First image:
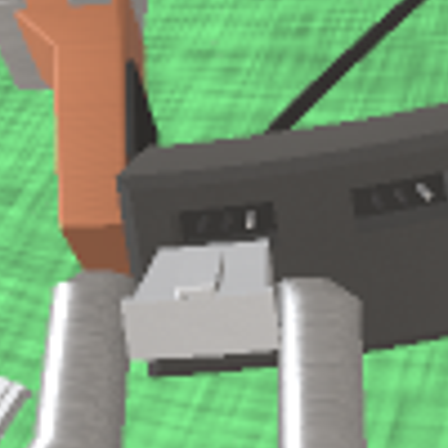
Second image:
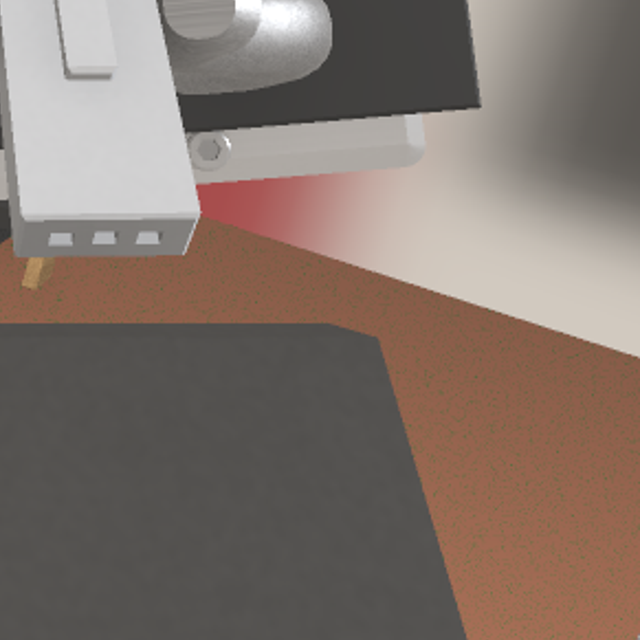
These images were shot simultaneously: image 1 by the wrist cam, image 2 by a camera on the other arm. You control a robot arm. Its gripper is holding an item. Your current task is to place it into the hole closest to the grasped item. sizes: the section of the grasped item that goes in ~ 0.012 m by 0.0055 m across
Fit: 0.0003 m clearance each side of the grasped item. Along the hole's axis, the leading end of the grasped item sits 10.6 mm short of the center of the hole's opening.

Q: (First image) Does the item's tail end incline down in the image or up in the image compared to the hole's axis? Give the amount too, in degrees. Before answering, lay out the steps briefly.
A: Leading end at (217, 266)
20 mm back along its center line: (204, 312)
If it were straight, that would be at (204, 312)
The difference has a component of 0.0 px down in the image
At about 9.24 px/mm, that's 0.0 / 9.24 = 0.0 mm
Its tail end leans asin(0.0 / 20) = 0° that way
So: 0 deg
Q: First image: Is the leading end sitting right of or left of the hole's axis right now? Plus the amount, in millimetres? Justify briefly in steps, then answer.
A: Leading end at (217, 266), hole at (224, 230)
Gap along the axis ≈ 10.6 mm
Pushed straight in, it lands at (222, 246)
Its miss has a component of 2.3 px left
Scale that way ≈ 8.38 px/mm
Offset = 2.3 / 8.38 = 0.3 mm
So: left, 0.3 mm
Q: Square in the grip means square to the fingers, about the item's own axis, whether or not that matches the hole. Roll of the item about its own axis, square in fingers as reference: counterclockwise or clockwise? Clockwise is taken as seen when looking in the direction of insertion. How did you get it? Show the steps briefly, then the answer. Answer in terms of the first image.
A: Across its leading end, its midline runs from (163, 270) to (271, 260)
Square in the fingers, that would run from (162, 263) to (271, 267)
So it's rolled about 7° counterclockwise
So: counterclockwise
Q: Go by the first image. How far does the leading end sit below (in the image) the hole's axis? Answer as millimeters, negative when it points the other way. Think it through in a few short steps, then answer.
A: Leading end at (217, 266), hole at (224, 230)
Gap along the axis ≈ 10.6 mm
Pushed straight in, it lands at (222, 246)
Its miss has a component of 16.7 px down in the image
Scale that way ≈ 7.39 px/mm
Offset = 16.7 / 7.39 = 2.3 mm
So: 2.3
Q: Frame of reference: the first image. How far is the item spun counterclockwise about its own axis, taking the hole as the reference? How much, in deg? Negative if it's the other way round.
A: -1
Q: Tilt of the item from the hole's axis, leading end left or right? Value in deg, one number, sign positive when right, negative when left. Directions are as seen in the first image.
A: 0
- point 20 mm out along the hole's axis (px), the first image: (214, 266)
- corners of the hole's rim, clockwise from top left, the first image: (168, 212), (272, 201), (280, 246), (176, 257)
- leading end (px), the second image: (105, 238)
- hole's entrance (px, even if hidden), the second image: (124, 370)
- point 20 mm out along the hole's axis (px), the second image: (84, 109)
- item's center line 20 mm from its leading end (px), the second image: (72, 17)
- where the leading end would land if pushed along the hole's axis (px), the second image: (128, 384)
